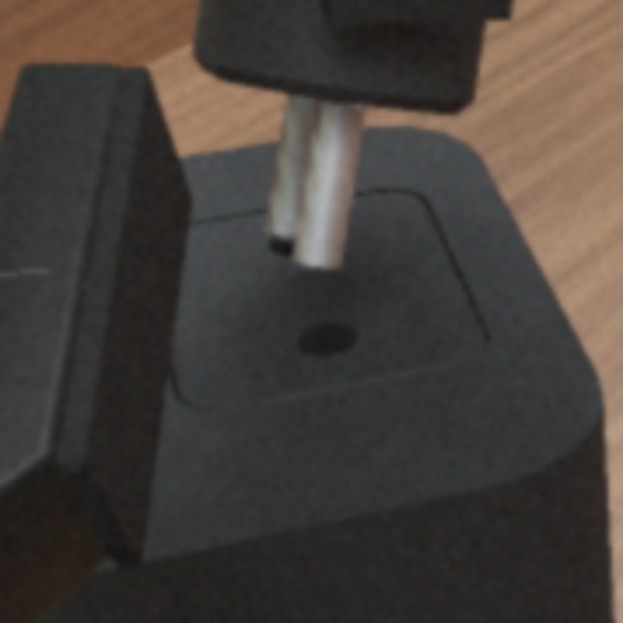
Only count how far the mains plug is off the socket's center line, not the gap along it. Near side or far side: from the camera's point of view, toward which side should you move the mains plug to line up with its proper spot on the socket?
Far side

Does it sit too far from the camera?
No.

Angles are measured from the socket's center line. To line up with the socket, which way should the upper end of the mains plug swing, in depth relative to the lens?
Toward the lens

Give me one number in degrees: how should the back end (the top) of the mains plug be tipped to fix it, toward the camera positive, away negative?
+22°

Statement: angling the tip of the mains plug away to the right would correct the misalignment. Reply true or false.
true

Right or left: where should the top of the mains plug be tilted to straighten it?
left

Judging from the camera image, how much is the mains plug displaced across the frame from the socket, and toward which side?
0.7 mm toward the left
